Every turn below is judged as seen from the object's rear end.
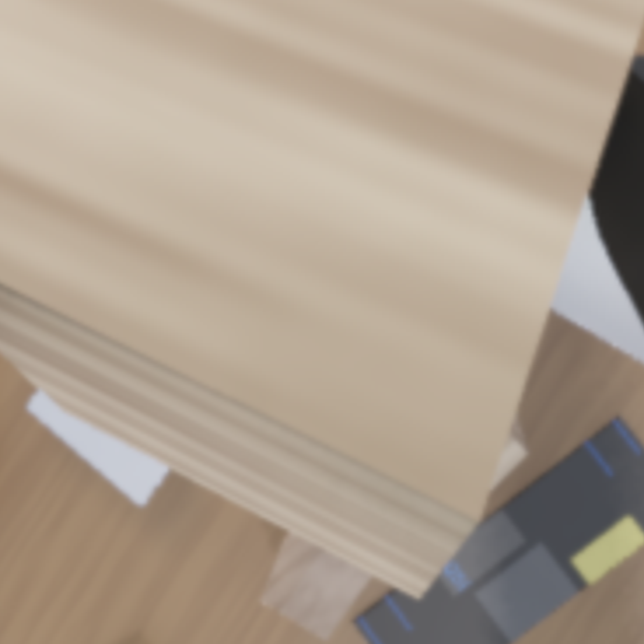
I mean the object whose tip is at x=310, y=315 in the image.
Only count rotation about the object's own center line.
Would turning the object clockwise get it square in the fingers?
no

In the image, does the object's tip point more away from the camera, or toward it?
away

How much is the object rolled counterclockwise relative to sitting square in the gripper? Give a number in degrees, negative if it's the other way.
-25
